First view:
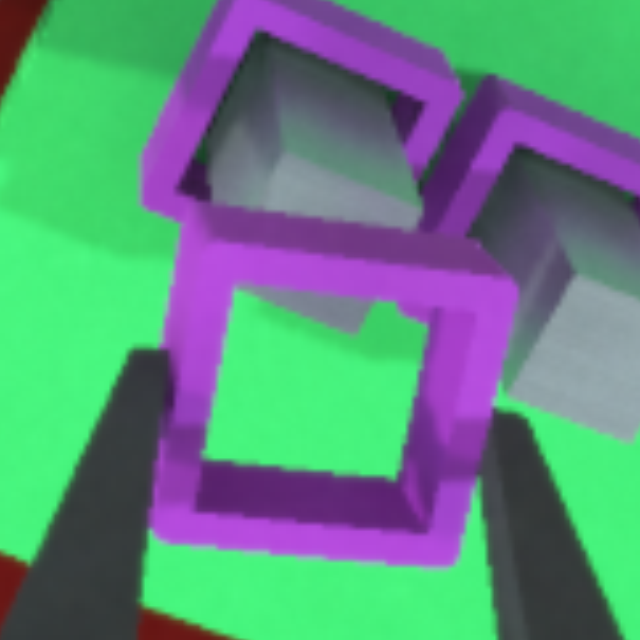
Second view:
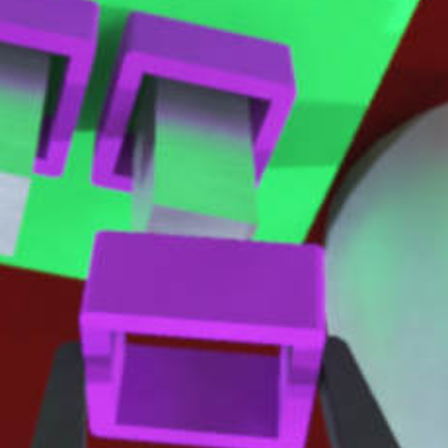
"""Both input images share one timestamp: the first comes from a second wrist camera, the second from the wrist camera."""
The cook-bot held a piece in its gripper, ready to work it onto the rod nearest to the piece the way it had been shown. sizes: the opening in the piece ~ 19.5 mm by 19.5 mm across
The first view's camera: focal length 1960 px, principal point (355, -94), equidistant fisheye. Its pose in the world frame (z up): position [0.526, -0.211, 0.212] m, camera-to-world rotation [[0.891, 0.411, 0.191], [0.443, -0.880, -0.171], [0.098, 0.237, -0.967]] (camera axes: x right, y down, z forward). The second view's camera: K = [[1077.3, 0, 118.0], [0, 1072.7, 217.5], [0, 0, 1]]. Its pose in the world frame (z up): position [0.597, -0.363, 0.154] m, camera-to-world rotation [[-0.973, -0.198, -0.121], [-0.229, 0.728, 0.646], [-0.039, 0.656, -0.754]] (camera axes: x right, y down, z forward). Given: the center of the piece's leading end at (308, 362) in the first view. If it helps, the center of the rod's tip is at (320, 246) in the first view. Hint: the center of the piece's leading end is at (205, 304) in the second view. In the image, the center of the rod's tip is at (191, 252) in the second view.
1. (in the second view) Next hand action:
Swing the piece's back end 5° to the right and 7° toward the viewer, pivoting on its leading end. Twist it 14° clockwise, as seen from its back end. Shift the piece 5 mm away from the viewer. Then push it straight on.
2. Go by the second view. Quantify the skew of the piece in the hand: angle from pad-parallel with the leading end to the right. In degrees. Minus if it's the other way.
+8
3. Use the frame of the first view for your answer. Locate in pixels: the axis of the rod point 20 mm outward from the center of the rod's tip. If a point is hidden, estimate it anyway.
(340, 344)
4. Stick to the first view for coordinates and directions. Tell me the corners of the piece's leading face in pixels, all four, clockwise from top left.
(185, 198), (482, 238), (422, 512), (134, 482)
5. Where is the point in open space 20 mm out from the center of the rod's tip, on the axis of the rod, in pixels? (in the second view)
(194, 367)
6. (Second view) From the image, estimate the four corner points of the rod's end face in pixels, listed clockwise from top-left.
(154, 203), (259, 225), (227, 298), (128, 279)
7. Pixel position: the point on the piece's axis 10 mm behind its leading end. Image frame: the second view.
(199, 374)
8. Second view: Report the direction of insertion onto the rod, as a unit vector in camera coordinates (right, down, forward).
[0.04, -0.66, 0.75]
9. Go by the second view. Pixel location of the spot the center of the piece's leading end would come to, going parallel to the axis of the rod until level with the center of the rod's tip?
(202, 225)
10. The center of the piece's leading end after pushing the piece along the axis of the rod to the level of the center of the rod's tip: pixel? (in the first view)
(296, 291)
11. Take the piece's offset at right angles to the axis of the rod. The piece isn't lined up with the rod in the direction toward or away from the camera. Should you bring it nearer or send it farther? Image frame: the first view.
Nearer
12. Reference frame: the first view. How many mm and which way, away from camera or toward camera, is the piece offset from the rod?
4 mm away from the camera.
